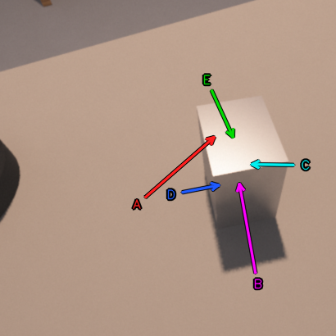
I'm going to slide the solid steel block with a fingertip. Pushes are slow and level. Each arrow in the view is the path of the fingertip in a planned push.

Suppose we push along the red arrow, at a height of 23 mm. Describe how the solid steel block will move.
It slides, and turns clockwise by about 35° (seen from above).
